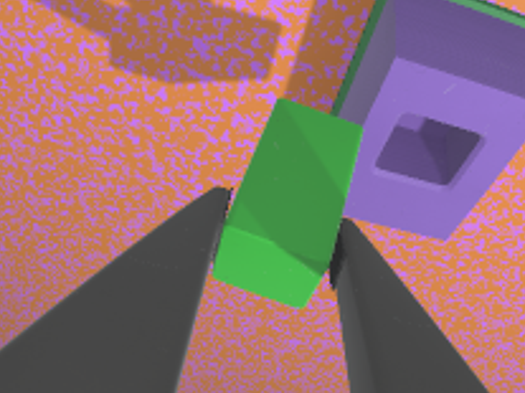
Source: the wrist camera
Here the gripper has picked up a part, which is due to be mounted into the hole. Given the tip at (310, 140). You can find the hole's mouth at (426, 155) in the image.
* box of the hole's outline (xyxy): [372, 114, 483, 190]
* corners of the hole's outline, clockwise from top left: (403, 114), (483, 138), (446, 190), (372, 170)
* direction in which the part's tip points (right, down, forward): [0.26, -0.70, 0.67]
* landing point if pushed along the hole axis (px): (313, 121)
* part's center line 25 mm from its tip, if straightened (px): (301, 200)

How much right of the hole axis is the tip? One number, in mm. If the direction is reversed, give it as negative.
-40

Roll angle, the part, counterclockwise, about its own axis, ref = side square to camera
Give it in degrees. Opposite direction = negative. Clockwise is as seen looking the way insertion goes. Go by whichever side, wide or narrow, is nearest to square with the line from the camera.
-1.4

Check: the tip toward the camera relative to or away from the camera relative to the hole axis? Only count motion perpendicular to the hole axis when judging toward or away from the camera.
toward

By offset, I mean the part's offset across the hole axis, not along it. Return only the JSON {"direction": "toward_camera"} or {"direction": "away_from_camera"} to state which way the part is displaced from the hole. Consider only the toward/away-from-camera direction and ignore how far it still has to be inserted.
{"direction": "toward_camera"}

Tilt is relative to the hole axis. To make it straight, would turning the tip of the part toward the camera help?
Yes
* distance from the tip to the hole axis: 42 mm
